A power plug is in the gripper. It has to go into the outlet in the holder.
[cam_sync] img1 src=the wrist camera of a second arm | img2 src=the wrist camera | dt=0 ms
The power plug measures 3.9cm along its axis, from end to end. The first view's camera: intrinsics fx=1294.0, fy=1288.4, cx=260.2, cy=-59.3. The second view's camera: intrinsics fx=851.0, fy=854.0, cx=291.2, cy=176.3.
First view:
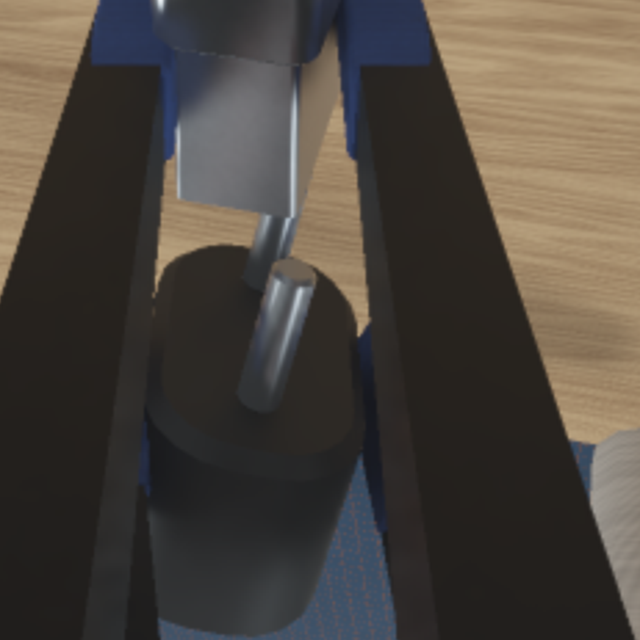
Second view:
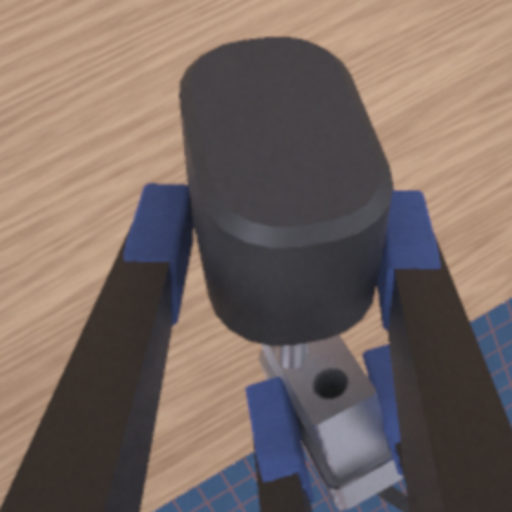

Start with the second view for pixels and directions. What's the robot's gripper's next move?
Swing the power plug's back end 12 deg left and 9 deg to the far side, pivoting on its tip. Roll it 12 deg counterclockwise, as seen from its back end. Move the power plug 2 mm right and 1 mm to the far side. Then guide it straight in.
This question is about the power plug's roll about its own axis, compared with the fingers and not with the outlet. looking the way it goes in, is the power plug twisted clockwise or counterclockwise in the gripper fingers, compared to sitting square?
counterclockwise
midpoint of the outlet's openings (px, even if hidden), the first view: [275, 109]
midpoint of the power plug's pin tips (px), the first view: [294, 213]
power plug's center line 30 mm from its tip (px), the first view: [229, 445]
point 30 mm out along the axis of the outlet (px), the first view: [272, 336]
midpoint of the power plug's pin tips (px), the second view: [277, 304]
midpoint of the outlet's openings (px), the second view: [304, 341]
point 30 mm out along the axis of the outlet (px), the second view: [260, 213]
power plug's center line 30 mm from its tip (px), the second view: [280, 170]
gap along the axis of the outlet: 12 mm
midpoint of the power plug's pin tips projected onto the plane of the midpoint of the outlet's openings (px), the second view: [294, 350]
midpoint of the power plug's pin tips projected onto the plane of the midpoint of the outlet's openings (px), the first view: [296, 116]
